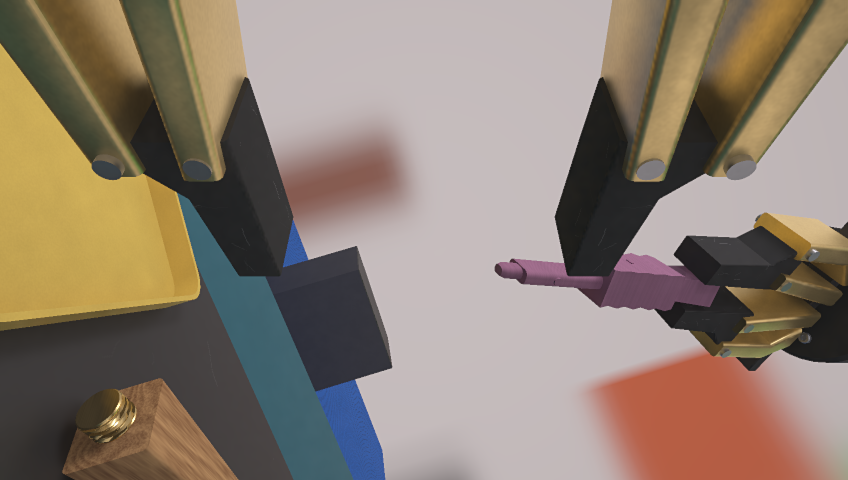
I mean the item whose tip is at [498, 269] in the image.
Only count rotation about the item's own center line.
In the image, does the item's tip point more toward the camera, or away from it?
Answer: toward

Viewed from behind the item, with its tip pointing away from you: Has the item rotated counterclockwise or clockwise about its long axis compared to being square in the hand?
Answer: clockwise

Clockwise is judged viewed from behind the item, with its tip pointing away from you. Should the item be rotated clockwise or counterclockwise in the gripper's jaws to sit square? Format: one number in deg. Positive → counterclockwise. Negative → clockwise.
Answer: 12
